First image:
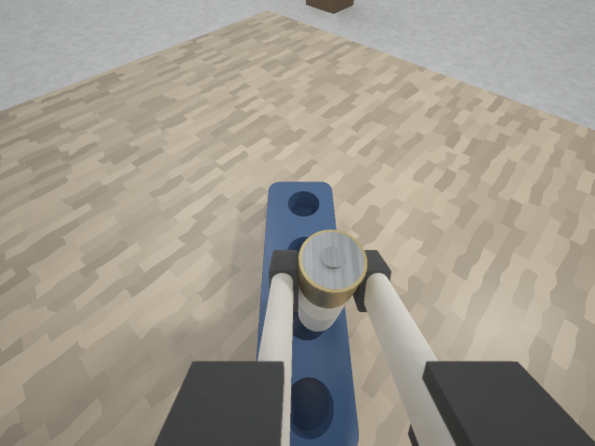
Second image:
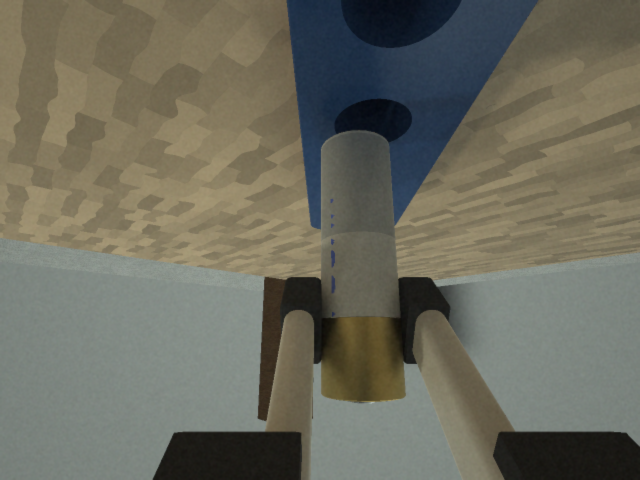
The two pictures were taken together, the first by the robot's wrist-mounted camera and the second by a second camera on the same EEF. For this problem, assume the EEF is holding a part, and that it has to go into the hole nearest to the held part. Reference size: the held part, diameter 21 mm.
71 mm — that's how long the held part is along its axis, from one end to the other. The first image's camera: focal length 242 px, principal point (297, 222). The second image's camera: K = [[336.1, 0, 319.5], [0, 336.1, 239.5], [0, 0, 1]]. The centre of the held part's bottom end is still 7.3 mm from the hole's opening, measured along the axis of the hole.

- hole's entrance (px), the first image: (306, 317)
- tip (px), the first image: (317, 310)
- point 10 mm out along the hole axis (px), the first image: (307, 313)
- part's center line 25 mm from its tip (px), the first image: (320, 298)
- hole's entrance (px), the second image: (372, 125)
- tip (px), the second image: (354, 149)
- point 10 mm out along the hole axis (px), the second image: (374, 153)
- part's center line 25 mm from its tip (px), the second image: (357, 225)
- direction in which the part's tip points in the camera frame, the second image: [0.00, -0.96, 0.29]
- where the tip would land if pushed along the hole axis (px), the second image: (354, 129)
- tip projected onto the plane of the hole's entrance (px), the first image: (316, 313)

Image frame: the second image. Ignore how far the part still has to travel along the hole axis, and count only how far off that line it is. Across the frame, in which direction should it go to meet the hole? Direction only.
right

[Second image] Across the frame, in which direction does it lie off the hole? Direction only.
left

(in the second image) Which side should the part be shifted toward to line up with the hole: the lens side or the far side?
the lens side
